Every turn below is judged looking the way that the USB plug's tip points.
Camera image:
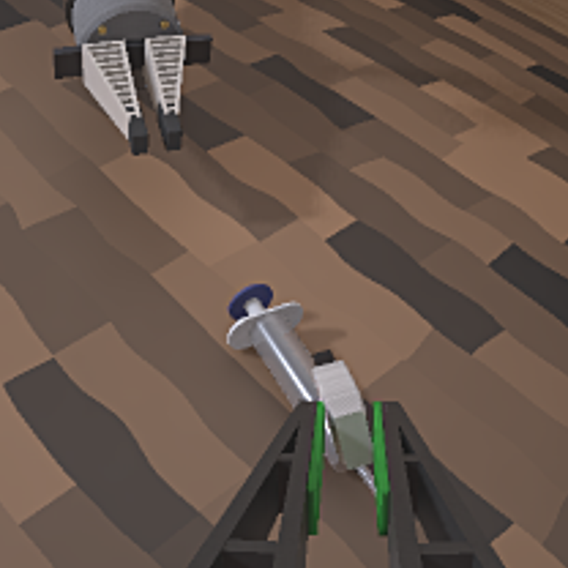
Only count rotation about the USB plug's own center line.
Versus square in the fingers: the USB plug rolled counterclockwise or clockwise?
counterclockwise
